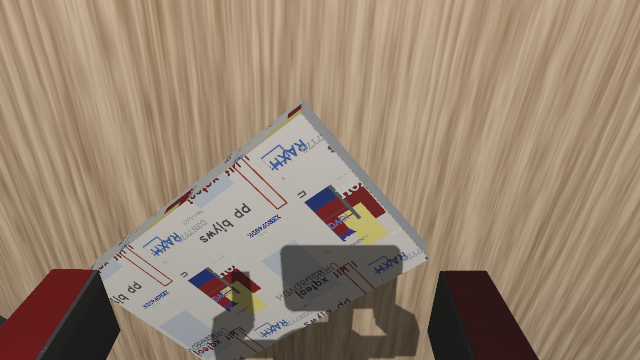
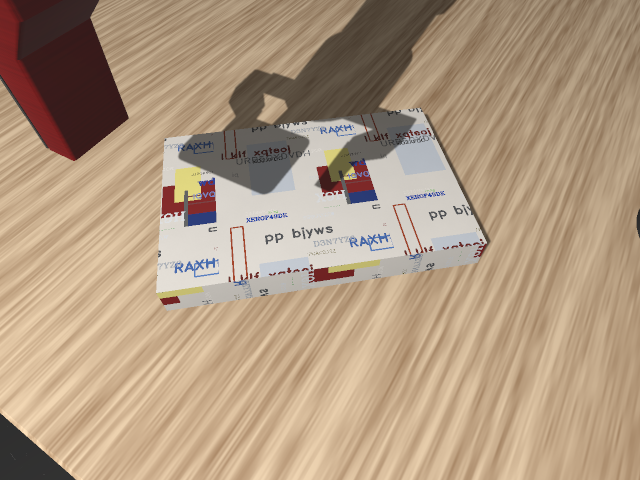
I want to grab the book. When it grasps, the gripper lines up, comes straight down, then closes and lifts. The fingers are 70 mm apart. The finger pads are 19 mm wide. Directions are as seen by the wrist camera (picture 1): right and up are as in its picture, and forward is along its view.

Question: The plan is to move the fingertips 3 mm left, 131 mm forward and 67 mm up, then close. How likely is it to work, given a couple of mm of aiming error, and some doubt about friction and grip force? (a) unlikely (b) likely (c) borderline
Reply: a

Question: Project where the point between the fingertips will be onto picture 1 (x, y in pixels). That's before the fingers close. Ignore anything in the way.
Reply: [294, 104]

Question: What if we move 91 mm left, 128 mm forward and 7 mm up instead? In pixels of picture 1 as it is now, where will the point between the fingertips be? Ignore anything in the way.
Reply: [127, 216]

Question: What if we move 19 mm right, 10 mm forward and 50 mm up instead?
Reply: [353, 81]

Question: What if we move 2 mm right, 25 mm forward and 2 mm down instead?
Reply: [290, 281]

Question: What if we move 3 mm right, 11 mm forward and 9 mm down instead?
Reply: [288, 325]

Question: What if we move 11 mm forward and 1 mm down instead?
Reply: [277, 291]

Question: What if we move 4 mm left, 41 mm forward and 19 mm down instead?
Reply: [273, 322]

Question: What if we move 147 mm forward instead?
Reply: [301, 225]

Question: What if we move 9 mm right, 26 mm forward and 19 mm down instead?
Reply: [313, 343]
